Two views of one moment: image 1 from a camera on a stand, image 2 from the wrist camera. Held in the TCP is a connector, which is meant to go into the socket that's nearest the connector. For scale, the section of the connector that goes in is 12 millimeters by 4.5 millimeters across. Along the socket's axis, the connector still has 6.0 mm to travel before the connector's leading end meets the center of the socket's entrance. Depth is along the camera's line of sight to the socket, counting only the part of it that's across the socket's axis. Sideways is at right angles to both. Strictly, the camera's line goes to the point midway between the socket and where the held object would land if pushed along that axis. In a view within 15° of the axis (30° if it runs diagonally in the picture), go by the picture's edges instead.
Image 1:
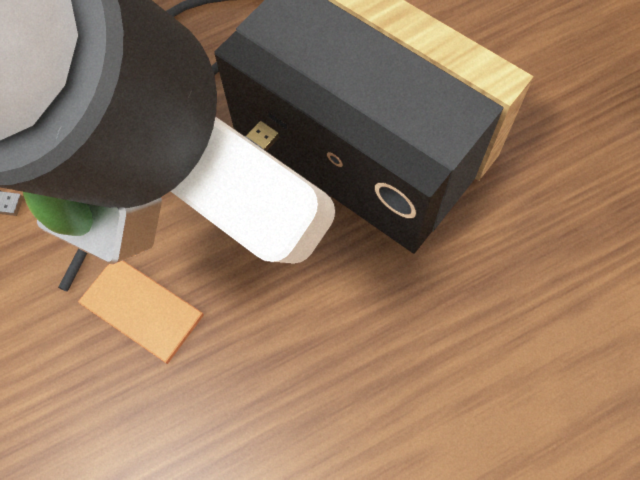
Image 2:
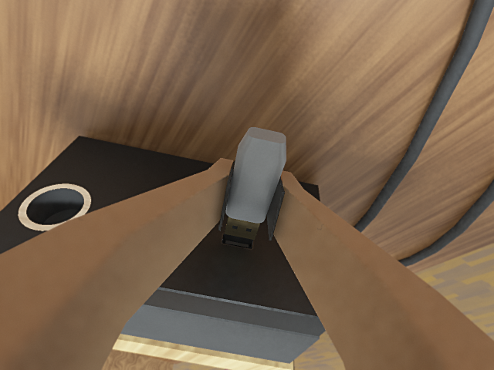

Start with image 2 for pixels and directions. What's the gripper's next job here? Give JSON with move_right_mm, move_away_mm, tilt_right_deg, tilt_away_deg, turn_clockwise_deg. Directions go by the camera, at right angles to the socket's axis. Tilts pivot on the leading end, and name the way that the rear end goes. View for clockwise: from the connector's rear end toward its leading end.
{"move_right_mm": -0.1, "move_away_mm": 0.0, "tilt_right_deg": 0, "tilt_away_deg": 0, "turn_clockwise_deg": 0}
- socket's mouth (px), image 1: x=277, y=120
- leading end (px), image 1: x=270, y=128
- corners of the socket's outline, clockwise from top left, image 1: x=267, y=111, x=286, y=124, x=287, y=130, x=268, y=117
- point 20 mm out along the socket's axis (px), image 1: x=252, y=148
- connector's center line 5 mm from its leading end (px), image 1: x=263, y=135
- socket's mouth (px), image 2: x=237, y=241
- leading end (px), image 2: x=240, y=232
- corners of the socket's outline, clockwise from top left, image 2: x=223, y=233, x=253, y=238, x=252, y=249, x=221, y=243
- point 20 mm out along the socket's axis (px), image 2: x=246, y=209
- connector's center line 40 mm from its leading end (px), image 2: x=262, y=152
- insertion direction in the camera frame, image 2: [-0.18, 0.70, 0.69]
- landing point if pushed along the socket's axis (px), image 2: x=237, y=241
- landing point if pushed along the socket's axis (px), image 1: x=277, y=120
